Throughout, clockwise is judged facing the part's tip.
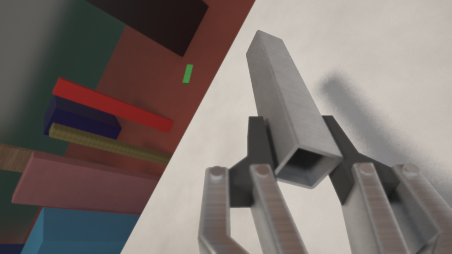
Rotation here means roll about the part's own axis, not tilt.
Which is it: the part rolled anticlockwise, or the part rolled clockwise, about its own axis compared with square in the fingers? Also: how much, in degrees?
21.9 degrees anticlockwise

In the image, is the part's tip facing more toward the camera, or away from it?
away

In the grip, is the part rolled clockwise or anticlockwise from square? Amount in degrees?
21.9 degrees anticlockwise
